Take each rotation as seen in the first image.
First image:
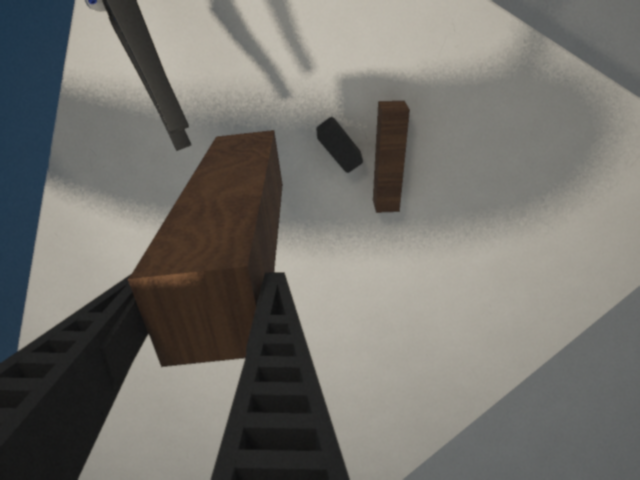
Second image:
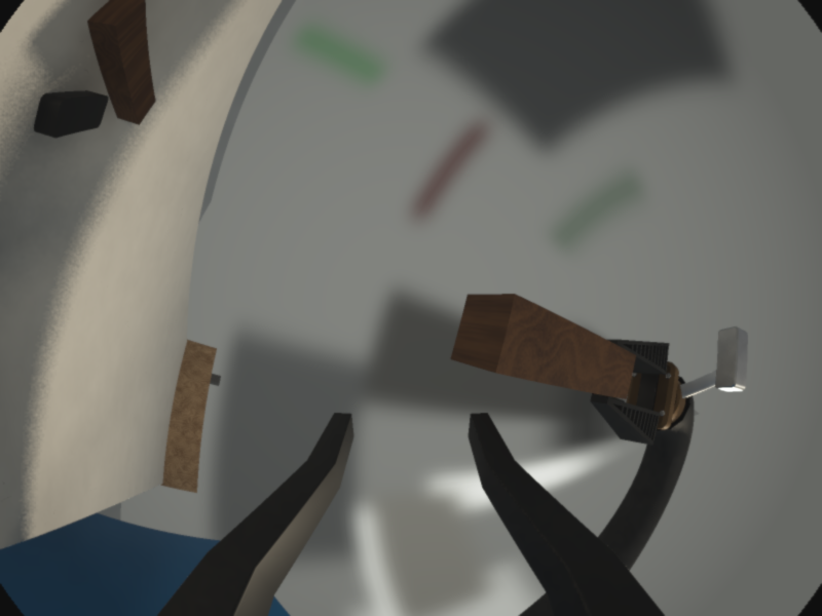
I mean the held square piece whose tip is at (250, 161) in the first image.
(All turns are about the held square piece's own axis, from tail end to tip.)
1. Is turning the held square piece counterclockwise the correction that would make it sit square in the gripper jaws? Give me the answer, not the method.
no
